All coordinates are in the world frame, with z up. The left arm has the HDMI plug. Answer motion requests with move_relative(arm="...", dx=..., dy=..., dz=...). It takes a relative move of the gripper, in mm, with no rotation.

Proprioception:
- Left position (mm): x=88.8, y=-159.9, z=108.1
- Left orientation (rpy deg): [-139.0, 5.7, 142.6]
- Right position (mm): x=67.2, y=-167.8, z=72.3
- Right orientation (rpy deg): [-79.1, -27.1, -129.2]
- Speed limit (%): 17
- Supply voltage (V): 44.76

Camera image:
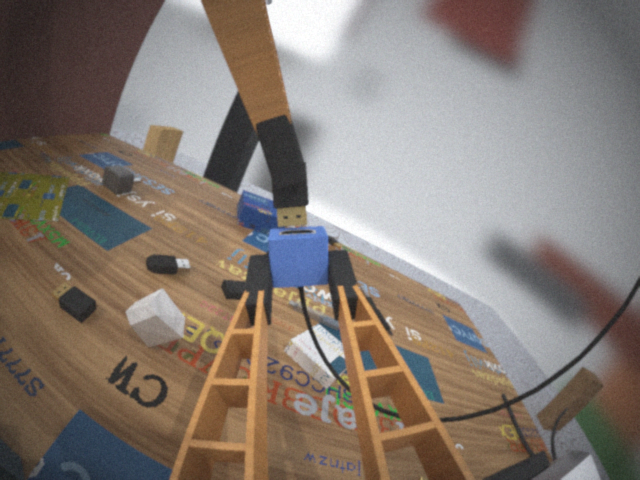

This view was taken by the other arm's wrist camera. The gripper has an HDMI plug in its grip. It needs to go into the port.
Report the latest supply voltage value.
44.76 V
